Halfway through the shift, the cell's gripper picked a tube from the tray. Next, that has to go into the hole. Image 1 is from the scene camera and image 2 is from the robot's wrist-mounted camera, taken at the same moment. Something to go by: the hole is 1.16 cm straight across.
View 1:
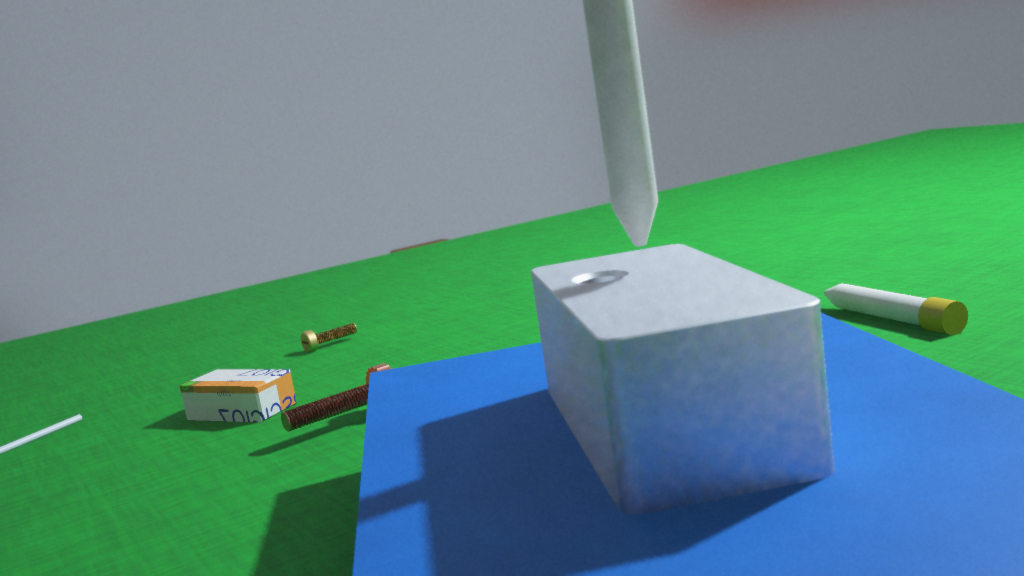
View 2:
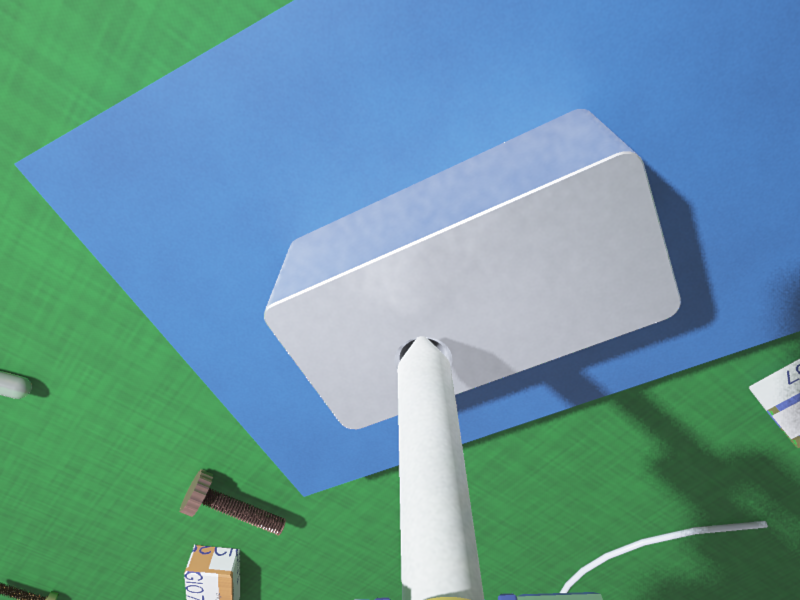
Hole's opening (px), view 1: [600, 276]
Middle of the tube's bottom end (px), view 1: [640, 245]
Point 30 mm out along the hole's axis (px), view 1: [583, 153]
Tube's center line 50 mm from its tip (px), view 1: [611, 30]
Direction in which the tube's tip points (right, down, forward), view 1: [0.16, 0.96, 0.21]
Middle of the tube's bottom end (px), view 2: [421, 341]
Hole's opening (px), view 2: [423, 360]
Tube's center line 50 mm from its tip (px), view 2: [438, 544]
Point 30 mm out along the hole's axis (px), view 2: [427, 455]
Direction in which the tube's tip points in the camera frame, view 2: [-0.02, -0.54, 0.84]
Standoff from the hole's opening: 6.7 mm
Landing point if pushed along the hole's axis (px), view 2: [421, 324]
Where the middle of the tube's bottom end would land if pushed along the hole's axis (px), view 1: [643, 272]
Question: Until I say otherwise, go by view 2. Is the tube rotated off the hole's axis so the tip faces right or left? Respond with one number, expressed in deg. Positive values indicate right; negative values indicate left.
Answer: -1
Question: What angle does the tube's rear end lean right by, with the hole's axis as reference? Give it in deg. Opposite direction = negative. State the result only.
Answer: 1
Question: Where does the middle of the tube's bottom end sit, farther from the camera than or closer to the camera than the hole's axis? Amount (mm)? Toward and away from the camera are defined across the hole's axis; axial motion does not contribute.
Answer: Closer, 10.7 mm
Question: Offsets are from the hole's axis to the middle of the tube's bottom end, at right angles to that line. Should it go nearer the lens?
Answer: No
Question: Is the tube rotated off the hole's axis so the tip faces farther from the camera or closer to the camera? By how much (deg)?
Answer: 0°
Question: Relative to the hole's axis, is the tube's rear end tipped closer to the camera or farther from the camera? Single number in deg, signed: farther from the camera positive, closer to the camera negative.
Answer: 0
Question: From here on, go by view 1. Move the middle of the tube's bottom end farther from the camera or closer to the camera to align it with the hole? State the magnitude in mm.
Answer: Farther, 1.8 mm
